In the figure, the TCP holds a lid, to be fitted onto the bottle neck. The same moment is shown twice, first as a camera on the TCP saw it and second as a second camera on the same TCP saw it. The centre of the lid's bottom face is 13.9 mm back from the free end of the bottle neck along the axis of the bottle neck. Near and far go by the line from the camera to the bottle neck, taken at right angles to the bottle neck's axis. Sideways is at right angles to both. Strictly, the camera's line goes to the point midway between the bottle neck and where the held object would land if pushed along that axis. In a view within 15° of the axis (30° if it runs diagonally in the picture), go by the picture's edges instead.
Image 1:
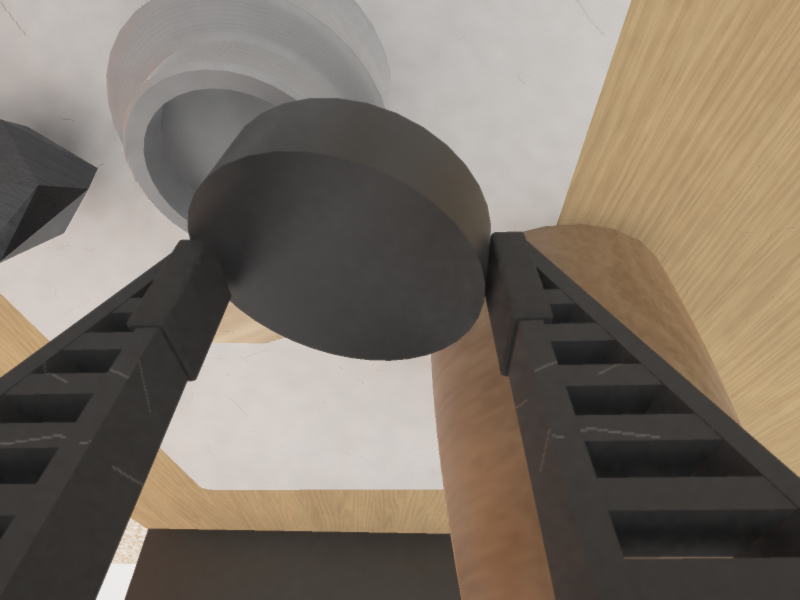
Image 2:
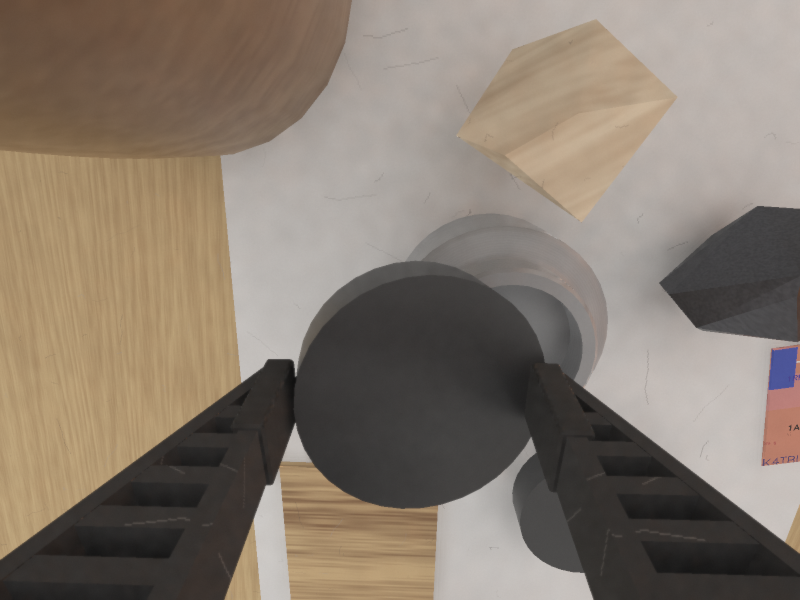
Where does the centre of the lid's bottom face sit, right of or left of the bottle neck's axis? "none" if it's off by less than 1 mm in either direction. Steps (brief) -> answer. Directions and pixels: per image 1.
Leading end at (355,227), bottle neck at (242,179)
Gap along the axis ≈ 13.9 mm
Pushed straight on, it lands at (359,185)
Its miss has a component of 115.7 px right
Scale that way ≈ 4.82 px/mm
Offset = 115.7 / 4.82 = 24.0 mm
Answer: Right
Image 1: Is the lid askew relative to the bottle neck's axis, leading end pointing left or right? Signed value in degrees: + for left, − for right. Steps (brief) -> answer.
Leading end at (355,227)
10 mm back along its center line: (341,263)
If it were straight, that would be at (351,262)
The difference has a component of 8.9 px left
At about 5.48 px/mm, that's 8.9 / 5.48 = 1.6 mm
Its tail end leans asin(1.6 / 10) = 9° that way, so its leading end points right
Answer: -9
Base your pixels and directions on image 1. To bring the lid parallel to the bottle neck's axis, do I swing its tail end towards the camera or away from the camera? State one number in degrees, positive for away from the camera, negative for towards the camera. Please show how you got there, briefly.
If it were straight, the lid would be seen about 40° from end-on
It's seen about 46° from end-on
Its tail end leans 46 - 40 = 6° away from the camera, so its leading end points towards the camera
Answer: -6
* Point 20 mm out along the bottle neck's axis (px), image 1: (217,242)
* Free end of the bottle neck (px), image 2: (507,355)
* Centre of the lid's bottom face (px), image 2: (412,370)
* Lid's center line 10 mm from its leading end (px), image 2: (421,390)
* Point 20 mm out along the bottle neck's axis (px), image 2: (525,394)
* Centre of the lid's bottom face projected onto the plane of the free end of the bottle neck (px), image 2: (412,346)
